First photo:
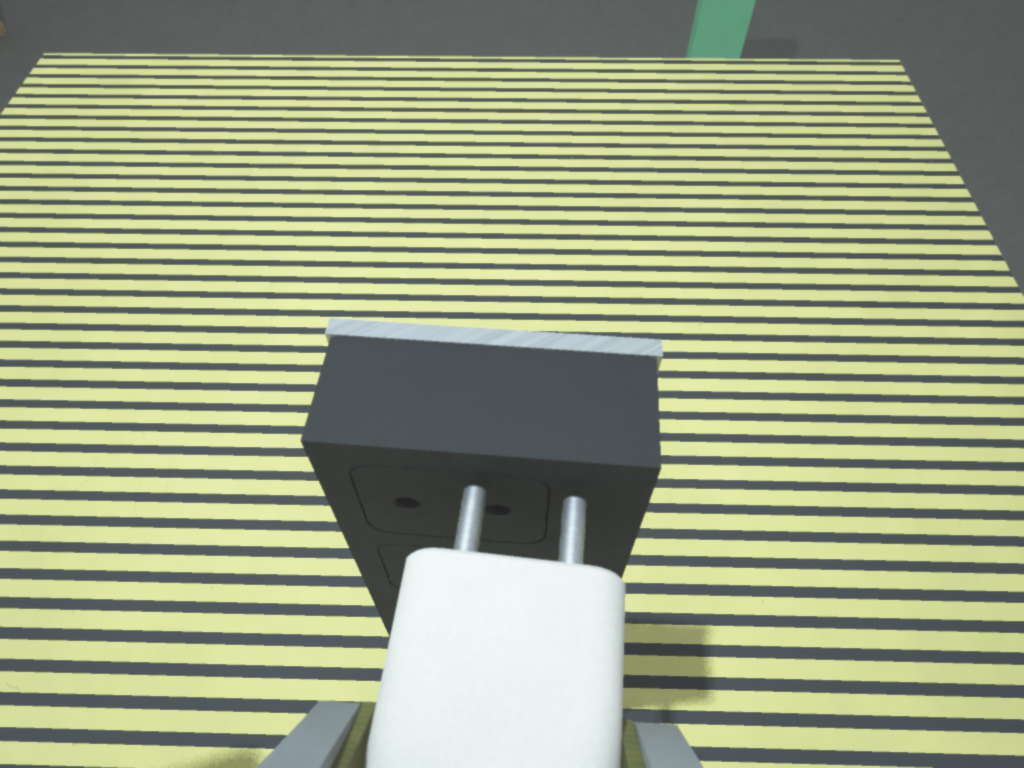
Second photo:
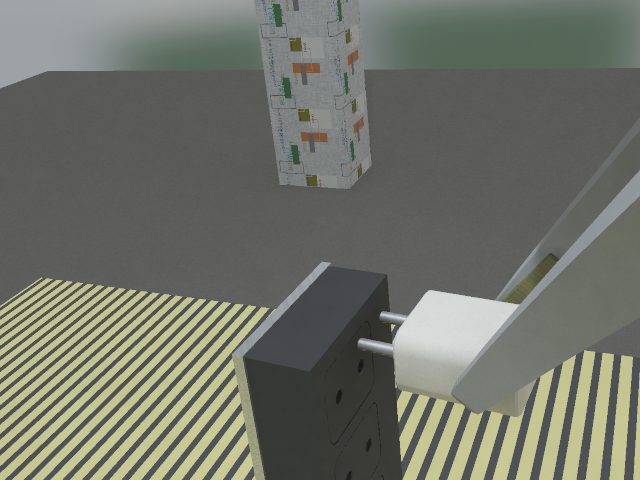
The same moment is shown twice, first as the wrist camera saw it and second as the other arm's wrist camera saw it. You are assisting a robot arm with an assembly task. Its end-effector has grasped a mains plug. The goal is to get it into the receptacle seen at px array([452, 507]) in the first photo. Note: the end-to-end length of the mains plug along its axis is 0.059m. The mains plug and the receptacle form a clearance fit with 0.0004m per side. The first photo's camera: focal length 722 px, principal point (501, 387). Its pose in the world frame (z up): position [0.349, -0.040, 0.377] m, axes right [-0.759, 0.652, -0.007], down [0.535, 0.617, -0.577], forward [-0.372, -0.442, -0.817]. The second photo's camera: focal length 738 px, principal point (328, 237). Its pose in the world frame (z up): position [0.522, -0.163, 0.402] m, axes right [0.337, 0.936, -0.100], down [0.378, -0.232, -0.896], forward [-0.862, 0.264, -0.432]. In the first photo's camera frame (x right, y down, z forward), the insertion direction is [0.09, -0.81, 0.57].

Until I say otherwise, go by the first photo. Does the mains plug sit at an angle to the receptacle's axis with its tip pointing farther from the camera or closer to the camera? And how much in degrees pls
0.0°

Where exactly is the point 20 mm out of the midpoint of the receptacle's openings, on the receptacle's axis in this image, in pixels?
(439, 602)

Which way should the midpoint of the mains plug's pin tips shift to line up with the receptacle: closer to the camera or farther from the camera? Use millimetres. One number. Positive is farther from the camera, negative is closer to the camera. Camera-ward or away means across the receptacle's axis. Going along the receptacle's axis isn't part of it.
14

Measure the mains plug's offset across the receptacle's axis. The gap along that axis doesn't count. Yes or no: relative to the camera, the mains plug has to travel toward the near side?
No

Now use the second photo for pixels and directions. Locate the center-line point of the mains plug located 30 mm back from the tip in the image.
(448, 345)

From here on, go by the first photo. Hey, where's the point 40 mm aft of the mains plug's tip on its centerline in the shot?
(498, 720)

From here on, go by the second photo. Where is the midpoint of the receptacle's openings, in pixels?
(350, 381)

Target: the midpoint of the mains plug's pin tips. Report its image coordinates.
(370, 329)

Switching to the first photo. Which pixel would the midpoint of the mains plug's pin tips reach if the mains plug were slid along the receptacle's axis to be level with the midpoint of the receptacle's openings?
(525, 483)

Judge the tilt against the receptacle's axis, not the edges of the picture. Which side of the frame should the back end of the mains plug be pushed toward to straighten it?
Right

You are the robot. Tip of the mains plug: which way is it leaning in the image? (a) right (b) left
a

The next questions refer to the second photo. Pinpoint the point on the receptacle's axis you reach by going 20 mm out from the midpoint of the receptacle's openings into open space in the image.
(402, 392)

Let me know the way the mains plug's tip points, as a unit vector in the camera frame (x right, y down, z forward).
[-0.88, -0.12, 0.46]

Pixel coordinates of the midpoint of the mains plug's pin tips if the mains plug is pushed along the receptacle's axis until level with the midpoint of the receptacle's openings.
(364, 328)

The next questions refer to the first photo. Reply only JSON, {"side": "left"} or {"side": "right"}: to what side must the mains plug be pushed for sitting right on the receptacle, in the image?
{"side": "left"}

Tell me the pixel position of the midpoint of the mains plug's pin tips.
(525, 494)
